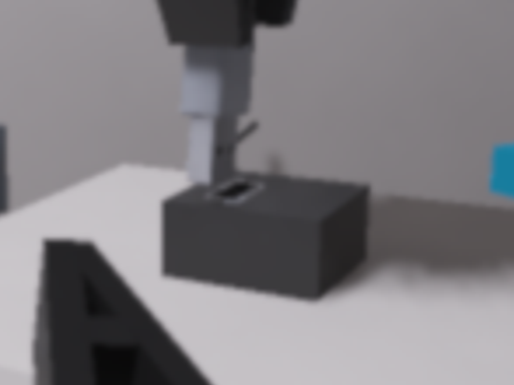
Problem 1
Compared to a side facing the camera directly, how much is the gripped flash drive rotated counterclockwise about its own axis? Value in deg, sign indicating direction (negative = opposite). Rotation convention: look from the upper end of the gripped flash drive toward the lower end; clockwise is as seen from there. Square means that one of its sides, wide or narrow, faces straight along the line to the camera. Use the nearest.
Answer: -23

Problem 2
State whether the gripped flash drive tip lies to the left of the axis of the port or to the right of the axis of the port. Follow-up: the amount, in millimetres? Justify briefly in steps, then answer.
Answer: Lower end at [211, 180], port at [235, 190]
Gap along the axis ≈ 2.9 mm
Pushed straight in, it lands at [210, 195]
Its miss has a component of 24.6 px left
Scale that way ≈ 5.55 px/mm
Offset = 24.6 / 5.55 = 4.4 mm
=> Left, 4.4 mm

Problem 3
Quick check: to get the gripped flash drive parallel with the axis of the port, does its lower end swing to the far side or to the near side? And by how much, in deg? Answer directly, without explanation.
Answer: Far side, 7°

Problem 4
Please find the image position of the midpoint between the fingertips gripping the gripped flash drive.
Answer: [232, 34]

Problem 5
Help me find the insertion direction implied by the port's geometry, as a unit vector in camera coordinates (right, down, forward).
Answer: [0.04, 0.96, 0.27]

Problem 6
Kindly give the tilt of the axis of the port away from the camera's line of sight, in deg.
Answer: 75°

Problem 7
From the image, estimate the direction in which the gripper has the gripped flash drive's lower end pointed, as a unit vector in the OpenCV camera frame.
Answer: [-0.04, 0.99, 0.16]
